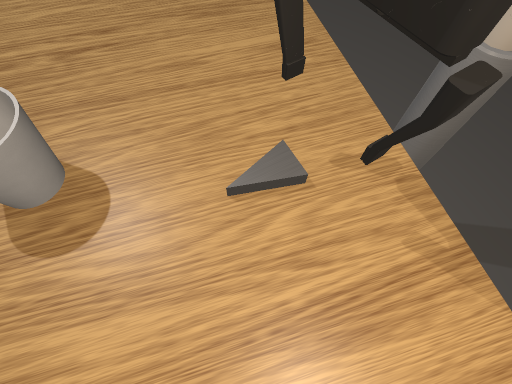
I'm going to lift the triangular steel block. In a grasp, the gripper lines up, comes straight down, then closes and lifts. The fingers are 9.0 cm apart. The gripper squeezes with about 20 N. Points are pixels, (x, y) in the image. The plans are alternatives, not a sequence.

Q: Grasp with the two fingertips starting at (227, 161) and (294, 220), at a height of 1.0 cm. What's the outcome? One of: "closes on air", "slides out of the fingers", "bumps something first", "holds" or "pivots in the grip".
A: holds

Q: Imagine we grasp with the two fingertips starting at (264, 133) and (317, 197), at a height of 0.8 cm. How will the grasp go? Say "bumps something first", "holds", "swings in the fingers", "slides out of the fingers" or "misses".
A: holds

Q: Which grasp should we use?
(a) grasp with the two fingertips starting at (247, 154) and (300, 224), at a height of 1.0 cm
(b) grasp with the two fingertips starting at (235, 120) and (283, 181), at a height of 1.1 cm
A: (a)

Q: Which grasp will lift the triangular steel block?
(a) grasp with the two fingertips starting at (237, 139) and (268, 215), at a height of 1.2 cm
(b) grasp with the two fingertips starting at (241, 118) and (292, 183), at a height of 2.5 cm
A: (a)

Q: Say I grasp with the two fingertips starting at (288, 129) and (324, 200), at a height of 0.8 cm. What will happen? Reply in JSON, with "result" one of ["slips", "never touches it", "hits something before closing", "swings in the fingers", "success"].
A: {"result": "slips"}

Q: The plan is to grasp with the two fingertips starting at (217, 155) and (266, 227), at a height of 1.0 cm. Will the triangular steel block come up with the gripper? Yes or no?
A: Yes

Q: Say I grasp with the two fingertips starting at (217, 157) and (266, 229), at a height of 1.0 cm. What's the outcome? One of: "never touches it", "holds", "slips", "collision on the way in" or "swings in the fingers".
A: holds
